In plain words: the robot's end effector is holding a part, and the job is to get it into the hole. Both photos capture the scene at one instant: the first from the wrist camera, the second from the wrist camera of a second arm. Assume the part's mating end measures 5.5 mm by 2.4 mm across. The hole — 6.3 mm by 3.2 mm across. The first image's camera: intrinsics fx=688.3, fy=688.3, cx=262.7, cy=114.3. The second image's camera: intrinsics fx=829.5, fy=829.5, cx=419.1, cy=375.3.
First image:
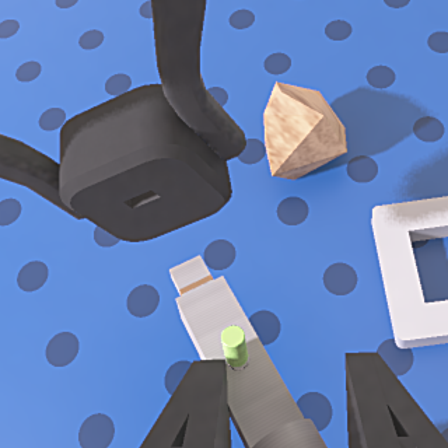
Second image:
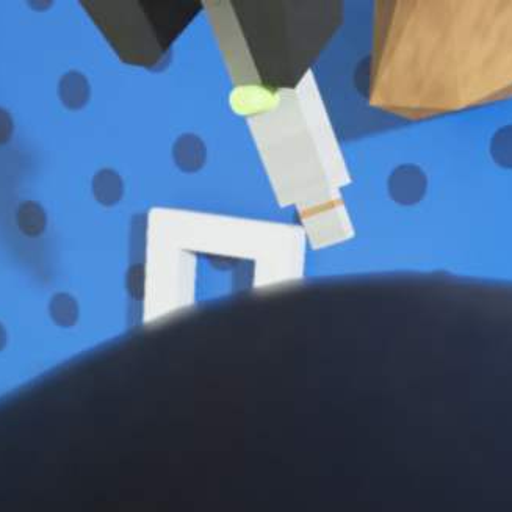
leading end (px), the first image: (185, 266)
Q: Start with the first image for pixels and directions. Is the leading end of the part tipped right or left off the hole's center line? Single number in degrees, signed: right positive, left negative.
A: -17
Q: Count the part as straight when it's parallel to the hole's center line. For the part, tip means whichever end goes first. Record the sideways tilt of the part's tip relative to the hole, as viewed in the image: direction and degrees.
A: Left, 17°
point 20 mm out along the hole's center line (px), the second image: (407, 237)
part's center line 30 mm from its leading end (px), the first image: (271, 428)
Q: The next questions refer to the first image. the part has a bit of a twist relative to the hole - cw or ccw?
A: cw
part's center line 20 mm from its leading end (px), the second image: (278, 95)
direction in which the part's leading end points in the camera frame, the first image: [-0.46, -0.59, 0.66]
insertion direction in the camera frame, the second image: [-0.01, 0.97, 0.23]
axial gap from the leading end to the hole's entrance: 19.5 mm
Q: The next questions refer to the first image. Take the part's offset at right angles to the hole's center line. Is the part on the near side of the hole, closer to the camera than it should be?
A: Yes
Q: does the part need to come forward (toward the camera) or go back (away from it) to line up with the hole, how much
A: back, 9.2 mm
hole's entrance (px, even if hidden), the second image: (406, 374)
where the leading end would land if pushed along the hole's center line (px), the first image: (173, 168)
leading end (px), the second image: (333, 242)
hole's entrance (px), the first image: (141, 199)
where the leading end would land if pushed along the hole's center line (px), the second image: (335, 382)
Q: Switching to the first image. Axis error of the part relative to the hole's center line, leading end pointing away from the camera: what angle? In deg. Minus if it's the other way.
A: 11
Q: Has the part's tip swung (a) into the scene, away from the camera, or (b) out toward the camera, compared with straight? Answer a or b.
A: a
